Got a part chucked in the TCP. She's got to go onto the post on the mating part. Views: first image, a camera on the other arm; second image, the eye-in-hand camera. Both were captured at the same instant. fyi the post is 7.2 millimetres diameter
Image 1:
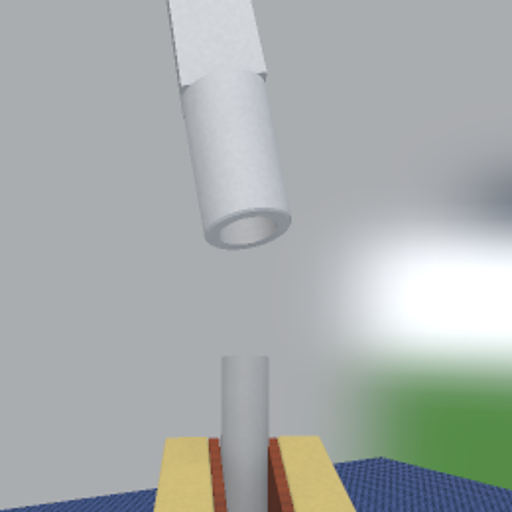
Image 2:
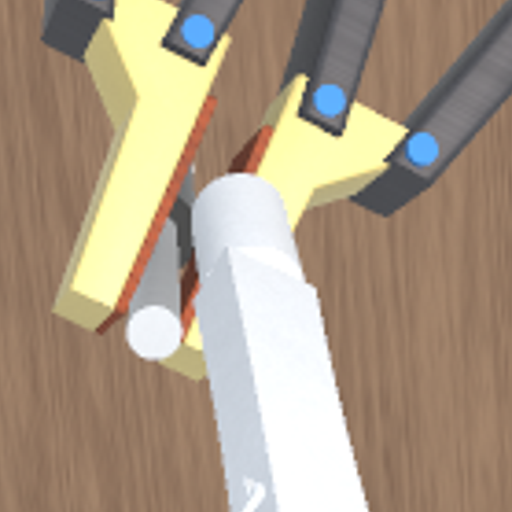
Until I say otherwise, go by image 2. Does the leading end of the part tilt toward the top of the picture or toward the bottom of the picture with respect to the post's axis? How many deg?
Up, 14°
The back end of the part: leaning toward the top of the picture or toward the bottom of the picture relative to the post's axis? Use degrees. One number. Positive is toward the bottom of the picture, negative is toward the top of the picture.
14
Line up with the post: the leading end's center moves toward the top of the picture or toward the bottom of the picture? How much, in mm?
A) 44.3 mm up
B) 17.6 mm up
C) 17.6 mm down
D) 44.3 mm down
C
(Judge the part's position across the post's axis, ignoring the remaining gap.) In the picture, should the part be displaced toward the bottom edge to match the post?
Yes
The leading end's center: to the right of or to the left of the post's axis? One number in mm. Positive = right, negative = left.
10.2
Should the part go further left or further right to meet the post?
left
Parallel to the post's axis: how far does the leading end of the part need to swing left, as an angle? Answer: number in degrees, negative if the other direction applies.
-3
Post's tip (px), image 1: [245, 357]
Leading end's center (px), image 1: [248, 231]
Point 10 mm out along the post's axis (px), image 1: [245, 291]
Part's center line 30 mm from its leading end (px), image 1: [211, 29]
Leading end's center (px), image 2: [238, 217]
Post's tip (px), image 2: [154, 333]
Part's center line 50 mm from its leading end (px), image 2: [283, 437]
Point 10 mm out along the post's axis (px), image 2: [154, 352]
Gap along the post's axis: 14.2 mm
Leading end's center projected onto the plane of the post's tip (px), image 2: [233, 197]
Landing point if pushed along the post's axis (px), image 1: [247, 340]
